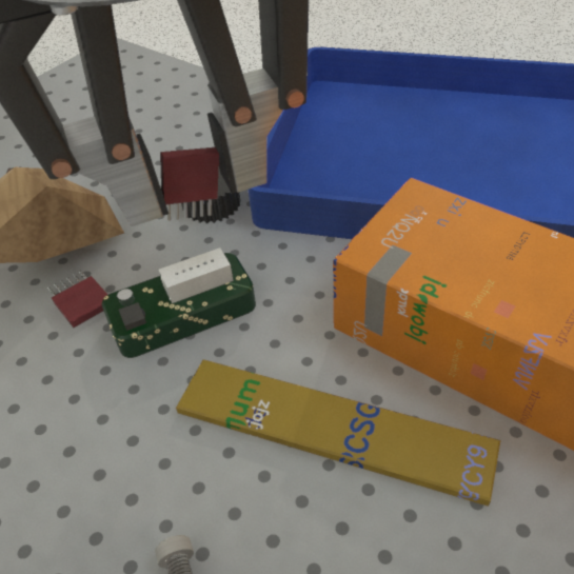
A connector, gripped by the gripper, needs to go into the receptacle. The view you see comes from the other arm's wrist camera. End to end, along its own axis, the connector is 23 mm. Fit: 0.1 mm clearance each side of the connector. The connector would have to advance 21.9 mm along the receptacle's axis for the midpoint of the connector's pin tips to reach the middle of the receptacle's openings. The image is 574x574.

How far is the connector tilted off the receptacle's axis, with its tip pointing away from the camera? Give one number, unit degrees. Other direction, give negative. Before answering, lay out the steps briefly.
If it were straight, the connector would be seen about 51° from end-on
It's seen about 54° from end-on
Its upper end leans 54 - 51 = 3° further from the camera, so its tip points nearer to the camera
Final answer: -3

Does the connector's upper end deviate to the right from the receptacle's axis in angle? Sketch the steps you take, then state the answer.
Tip at [189, 217]
20 mm back along its center line: [189, 160]
If it were straight, that would be at [176, 163]
The difference has a component of 13.4 px to the right
At about 3.52 px/mm, that's 13.4 / 3.52 = 3.8 mm
Its upper end leans asin(3.8 / 20) = 11° that way, so its tip points to the left
Final answer: yes

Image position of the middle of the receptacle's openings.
[194, 267]

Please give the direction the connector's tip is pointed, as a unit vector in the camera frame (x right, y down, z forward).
[-0.14, 0.71, 0.69]

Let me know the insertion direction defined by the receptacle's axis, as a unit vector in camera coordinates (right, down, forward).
[0.04, 0.66, 0.75]

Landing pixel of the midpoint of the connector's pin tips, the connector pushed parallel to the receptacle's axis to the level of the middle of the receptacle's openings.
[201, 267]

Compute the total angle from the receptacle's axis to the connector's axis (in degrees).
11
